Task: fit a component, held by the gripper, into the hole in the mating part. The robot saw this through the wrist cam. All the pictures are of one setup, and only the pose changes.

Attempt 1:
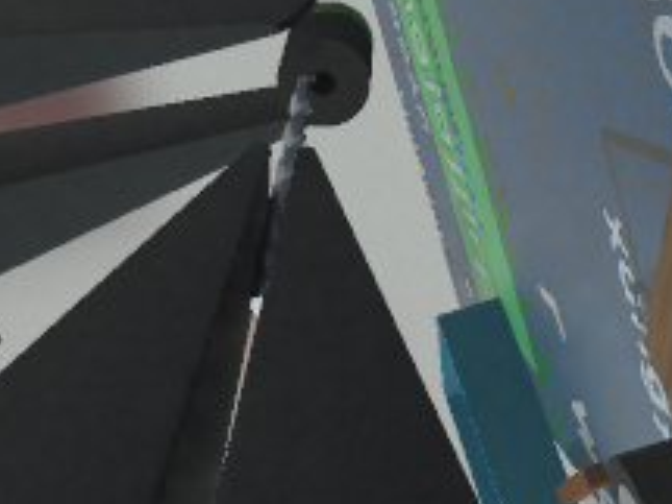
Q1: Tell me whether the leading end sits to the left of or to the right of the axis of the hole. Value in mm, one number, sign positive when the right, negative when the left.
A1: -3

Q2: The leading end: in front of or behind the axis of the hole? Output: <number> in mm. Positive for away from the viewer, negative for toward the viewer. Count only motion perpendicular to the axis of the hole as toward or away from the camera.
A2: -1
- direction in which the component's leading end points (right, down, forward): [0.09, -0.54, 0.83]

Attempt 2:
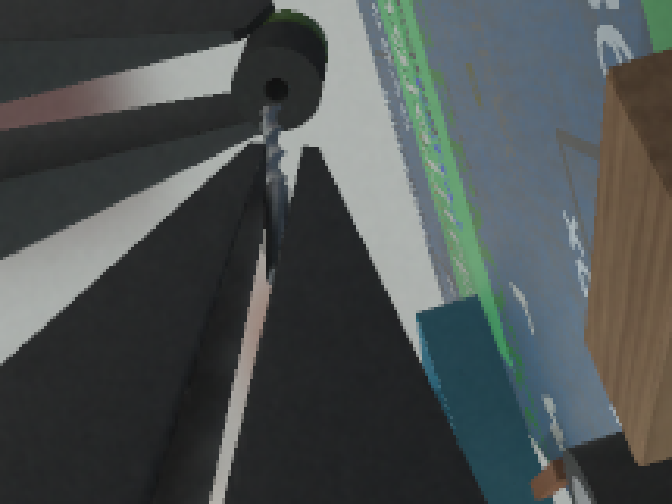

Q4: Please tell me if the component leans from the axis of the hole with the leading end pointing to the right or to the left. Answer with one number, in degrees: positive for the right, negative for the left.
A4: -7

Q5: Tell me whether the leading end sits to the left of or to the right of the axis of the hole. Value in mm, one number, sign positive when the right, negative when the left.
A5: 0
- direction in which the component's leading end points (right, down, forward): [-0.05, -0.39, 0.92]

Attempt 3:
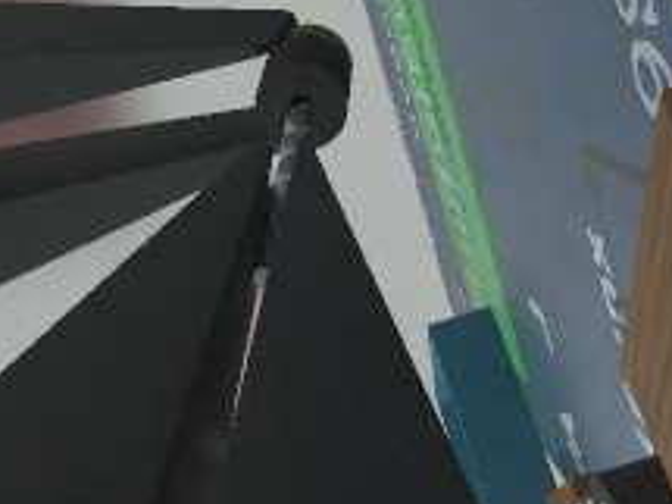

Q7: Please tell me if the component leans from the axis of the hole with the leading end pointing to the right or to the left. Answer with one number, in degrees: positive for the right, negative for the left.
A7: 0

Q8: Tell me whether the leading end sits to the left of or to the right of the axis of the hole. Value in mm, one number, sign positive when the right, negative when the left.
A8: 0

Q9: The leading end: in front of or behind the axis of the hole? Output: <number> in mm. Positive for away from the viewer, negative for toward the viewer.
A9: 0
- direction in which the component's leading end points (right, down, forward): [0.07, -0.39, 0.92]

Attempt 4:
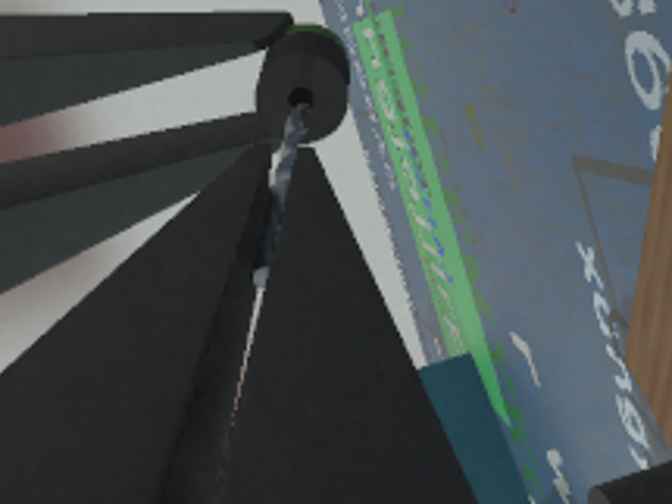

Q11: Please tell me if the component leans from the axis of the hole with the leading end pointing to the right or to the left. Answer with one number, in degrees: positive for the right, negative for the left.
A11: 1

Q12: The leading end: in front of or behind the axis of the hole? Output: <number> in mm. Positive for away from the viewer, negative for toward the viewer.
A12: 2
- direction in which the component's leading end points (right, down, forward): [0.07, -0.39, 0.92]

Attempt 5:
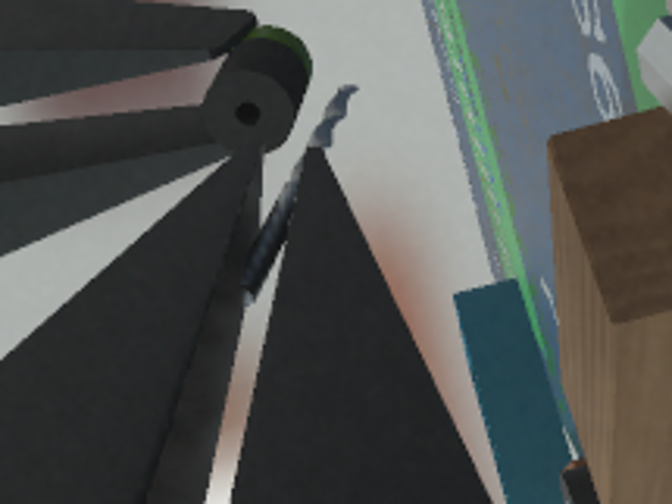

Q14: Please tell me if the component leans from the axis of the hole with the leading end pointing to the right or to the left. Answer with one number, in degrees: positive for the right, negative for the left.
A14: 5

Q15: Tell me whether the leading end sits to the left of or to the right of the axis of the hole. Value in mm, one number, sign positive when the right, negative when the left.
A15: 15

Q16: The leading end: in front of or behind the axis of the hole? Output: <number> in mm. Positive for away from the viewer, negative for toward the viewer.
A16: -11
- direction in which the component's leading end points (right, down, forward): [0.26, -0.50, 0.83]

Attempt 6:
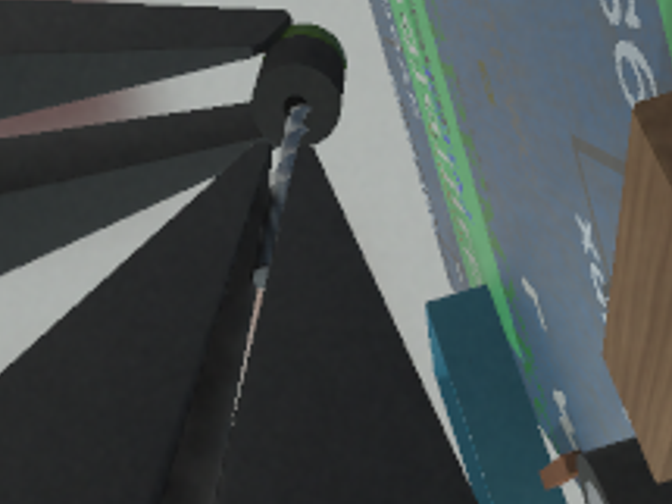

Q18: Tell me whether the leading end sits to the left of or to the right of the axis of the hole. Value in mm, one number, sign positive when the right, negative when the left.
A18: 1

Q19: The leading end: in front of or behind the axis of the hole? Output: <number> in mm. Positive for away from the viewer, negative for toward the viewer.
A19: -3
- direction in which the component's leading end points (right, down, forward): [0.07, -0.39, 0.92]

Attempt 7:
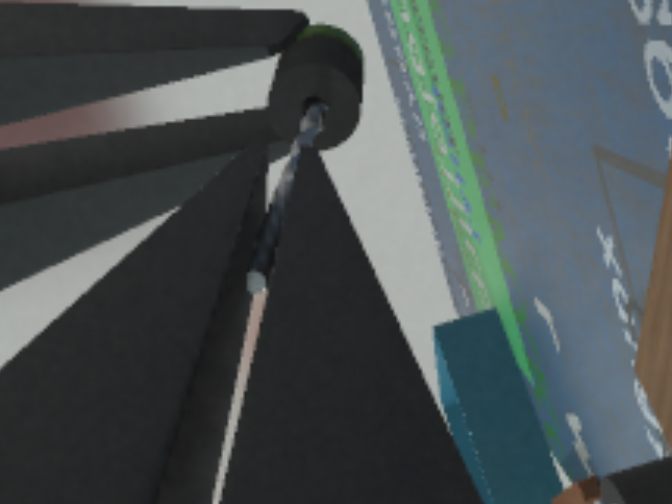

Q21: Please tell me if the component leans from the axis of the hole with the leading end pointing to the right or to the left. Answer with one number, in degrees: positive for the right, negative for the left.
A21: 4

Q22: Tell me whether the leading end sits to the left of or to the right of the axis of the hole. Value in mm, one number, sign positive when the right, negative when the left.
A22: 1

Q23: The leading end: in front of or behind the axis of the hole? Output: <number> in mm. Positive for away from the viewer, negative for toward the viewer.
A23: -1
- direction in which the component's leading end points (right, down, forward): [0.15, -0.41, 0.90]
